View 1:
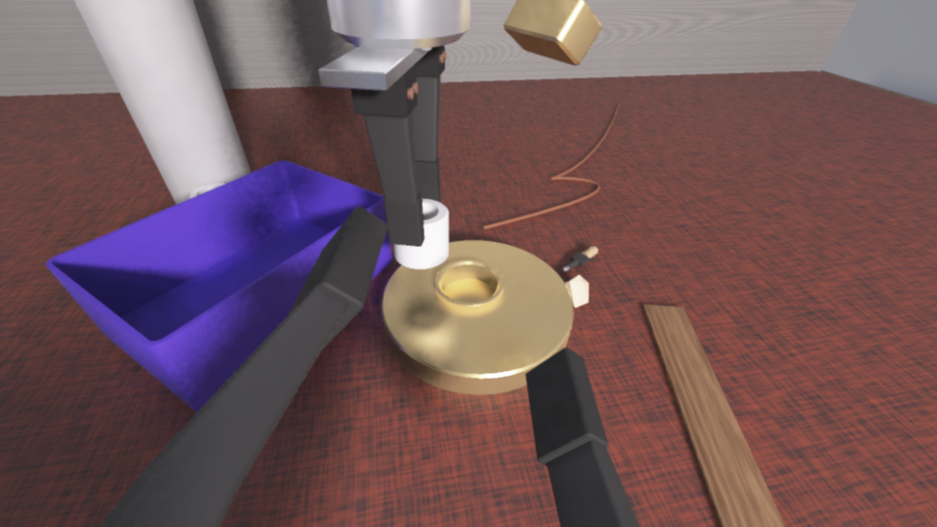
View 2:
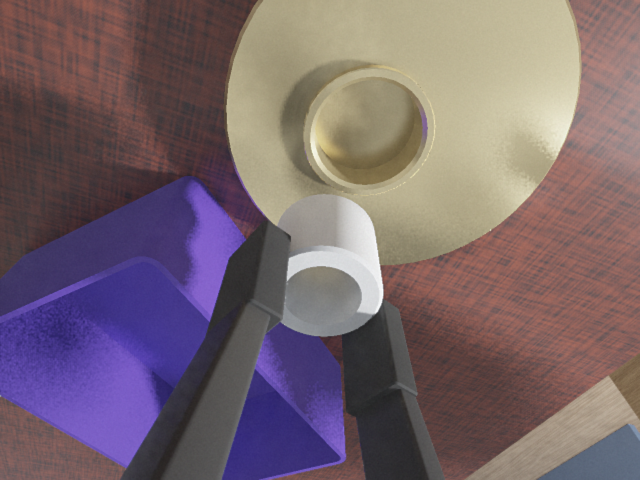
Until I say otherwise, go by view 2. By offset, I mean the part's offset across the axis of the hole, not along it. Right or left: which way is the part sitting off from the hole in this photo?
left
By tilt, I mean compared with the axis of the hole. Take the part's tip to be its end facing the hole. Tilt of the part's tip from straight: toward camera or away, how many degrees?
Away, 2°
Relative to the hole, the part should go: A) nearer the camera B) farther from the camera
A
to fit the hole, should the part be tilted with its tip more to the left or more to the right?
left
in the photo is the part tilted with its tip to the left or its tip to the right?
right
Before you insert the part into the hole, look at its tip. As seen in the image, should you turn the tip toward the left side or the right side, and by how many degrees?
The left side, 2 degrees
